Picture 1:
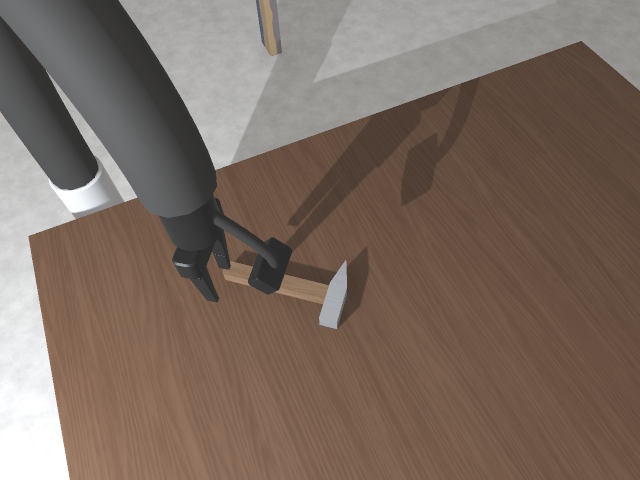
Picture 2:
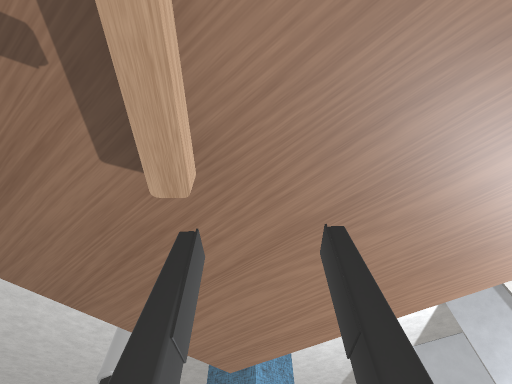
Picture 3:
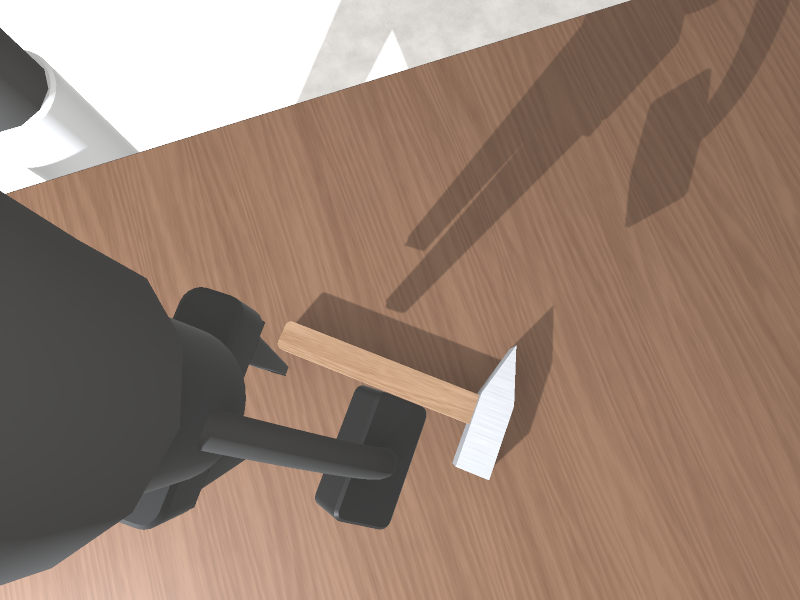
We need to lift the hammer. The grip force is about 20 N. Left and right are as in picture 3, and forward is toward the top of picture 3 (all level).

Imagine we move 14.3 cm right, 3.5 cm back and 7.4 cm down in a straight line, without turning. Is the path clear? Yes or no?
No
